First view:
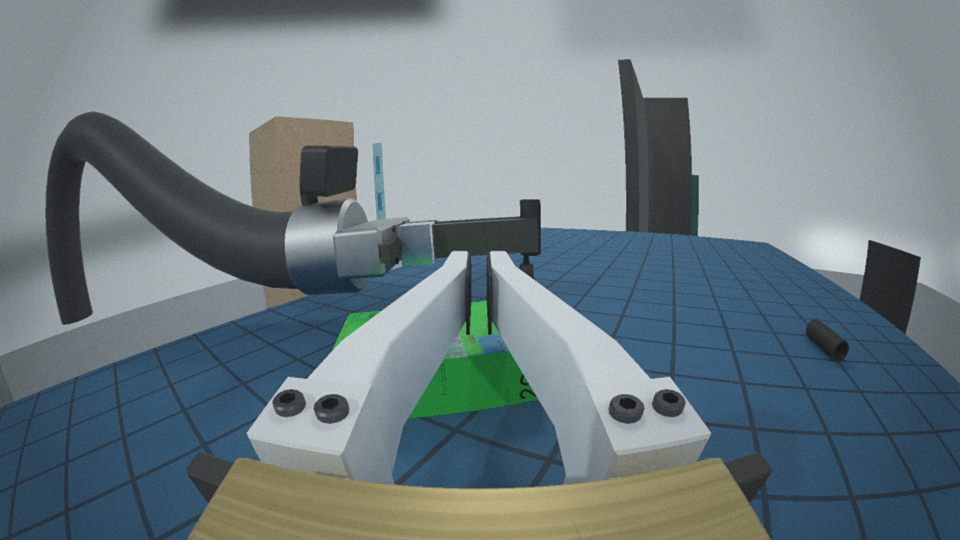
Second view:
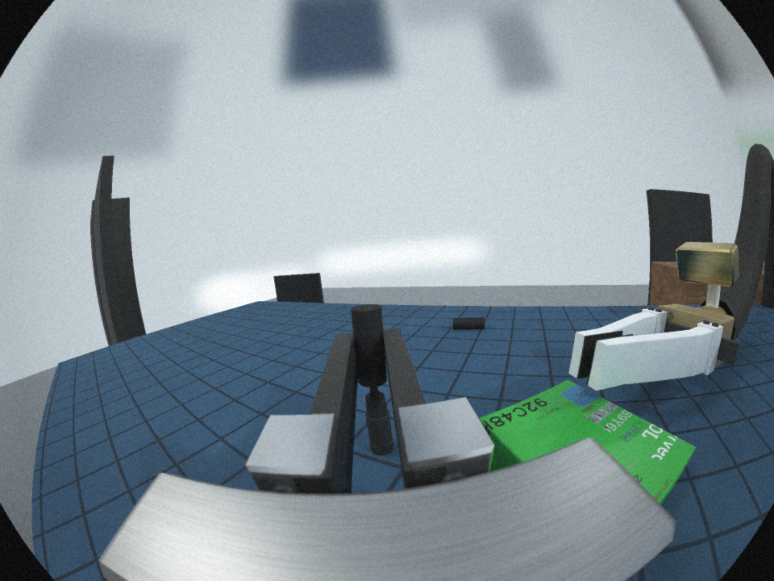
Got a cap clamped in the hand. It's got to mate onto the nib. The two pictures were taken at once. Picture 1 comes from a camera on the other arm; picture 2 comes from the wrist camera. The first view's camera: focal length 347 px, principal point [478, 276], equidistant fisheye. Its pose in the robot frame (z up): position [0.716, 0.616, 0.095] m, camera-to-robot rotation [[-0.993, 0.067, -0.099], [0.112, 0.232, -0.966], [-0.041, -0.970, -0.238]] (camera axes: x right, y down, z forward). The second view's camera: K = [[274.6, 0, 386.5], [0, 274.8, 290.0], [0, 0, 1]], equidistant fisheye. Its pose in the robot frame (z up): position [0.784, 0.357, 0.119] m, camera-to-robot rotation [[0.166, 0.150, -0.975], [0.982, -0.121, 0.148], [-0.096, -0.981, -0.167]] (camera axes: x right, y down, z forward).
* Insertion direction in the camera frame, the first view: [0.04, 0.97, 0.24]
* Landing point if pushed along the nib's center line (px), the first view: [530, 254]
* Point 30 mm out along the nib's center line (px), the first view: [525, 215]
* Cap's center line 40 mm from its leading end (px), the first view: [530, 201]
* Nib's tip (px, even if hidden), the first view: [526, 254]
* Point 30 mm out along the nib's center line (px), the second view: [366, 332]
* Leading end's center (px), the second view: [372, 380]
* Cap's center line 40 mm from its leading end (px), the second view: [366, 310]
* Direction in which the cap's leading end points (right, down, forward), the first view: [0.03, 0.96, 0.27]
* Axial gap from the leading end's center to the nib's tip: 0 mm
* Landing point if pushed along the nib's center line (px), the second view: [372, 381]
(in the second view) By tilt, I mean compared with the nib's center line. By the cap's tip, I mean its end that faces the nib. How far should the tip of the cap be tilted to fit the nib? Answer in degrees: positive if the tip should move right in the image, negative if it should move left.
+2°
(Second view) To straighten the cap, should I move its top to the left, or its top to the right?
Top to the left
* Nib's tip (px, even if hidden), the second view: [373, 384]
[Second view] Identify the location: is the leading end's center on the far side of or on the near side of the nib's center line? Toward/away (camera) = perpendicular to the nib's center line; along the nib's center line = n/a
Far side
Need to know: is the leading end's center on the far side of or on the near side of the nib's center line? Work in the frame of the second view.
Far side
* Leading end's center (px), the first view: [530, 254]
